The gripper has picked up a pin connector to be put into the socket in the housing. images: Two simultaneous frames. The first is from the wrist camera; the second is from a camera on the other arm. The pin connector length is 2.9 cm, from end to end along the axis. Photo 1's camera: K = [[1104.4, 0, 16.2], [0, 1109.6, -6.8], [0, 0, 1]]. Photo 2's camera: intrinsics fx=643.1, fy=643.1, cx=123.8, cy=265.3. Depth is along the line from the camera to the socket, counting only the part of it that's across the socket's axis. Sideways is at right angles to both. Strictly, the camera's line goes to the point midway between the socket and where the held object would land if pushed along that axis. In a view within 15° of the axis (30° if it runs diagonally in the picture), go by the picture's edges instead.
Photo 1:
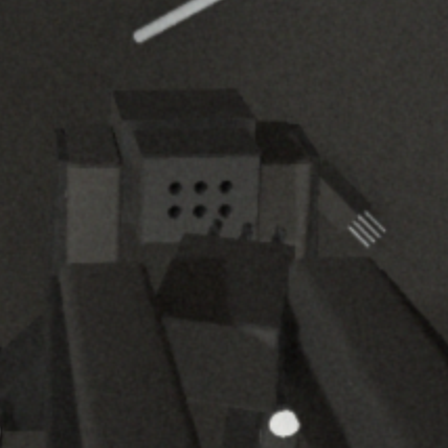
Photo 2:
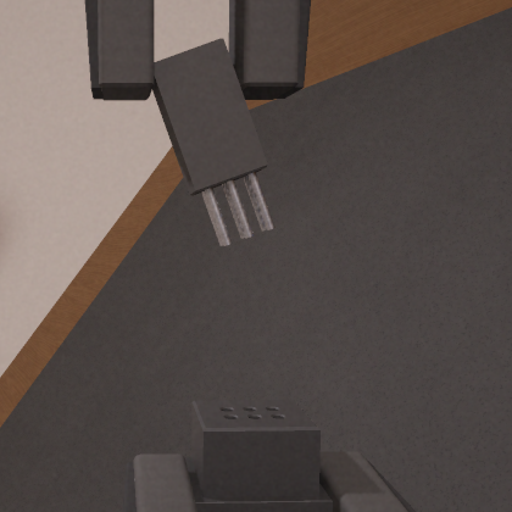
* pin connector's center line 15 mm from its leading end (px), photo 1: (231, 296)
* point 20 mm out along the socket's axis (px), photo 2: (254, 281)
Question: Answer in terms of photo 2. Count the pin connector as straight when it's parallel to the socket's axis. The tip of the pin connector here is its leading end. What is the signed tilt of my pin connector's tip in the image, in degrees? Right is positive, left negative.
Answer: 20°
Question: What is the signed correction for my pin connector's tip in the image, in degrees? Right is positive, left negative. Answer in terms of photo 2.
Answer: -20°
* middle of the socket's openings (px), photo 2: (252, 412)
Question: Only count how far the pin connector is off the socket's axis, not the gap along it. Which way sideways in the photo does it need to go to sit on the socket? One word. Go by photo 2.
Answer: right
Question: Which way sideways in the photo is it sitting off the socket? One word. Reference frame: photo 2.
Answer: left
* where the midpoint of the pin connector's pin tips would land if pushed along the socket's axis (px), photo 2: (245, 399)
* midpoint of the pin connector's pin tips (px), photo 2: (247, 237)
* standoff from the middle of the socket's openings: 26.1 mm
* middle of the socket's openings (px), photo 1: (200, 199)
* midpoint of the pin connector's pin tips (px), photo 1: (247, 242)
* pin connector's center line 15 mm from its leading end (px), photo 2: (215, 146)
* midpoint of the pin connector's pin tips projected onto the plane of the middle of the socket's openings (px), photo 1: (203, 157)
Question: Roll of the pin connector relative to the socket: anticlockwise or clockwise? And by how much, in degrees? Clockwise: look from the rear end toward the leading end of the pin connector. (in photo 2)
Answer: 0 degrees
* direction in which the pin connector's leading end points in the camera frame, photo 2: [0.34, 0.94, 0.03]
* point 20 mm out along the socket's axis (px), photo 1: (232, 267)
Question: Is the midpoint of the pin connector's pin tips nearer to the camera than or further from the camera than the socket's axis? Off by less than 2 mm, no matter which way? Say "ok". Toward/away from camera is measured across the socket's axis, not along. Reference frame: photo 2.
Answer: further
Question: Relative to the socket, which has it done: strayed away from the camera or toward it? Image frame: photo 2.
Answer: away
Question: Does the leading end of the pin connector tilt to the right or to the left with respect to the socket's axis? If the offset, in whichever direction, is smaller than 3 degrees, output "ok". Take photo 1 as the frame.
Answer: right
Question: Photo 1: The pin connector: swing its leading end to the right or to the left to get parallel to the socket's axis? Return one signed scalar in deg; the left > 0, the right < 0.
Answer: 16
